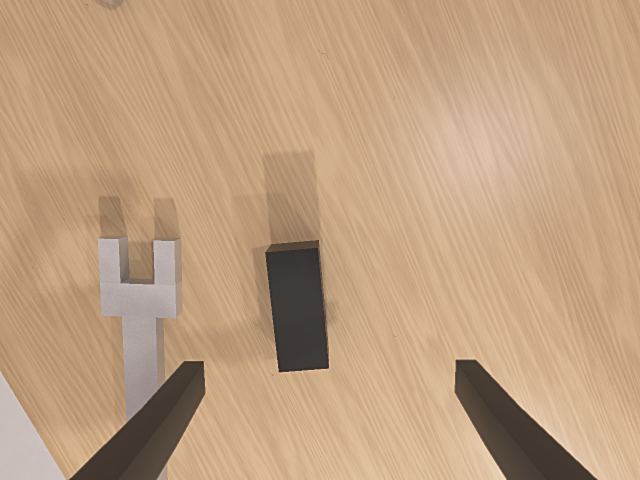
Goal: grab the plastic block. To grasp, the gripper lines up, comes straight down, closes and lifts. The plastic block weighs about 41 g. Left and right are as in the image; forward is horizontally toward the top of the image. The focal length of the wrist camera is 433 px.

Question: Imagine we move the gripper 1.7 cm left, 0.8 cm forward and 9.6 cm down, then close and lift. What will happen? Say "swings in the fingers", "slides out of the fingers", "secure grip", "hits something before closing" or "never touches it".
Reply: secure grip

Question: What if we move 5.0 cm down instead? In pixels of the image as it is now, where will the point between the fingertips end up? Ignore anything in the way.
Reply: (328, 324)

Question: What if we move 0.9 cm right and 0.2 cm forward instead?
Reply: (357, 372)

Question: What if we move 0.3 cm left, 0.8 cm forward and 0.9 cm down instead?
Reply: (321, 343)

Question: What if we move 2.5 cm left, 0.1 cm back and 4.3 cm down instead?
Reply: (271, 332)
